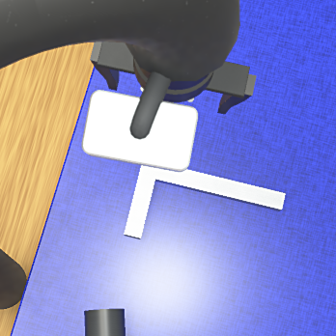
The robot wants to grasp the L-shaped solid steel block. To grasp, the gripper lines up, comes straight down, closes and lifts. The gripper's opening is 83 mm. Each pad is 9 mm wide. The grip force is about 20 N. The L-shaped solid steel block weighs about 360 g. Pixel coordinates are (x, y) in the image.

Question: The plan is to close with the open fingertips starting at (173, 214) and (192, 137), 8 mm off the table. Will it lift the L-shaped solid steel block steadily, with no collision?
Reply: Yes
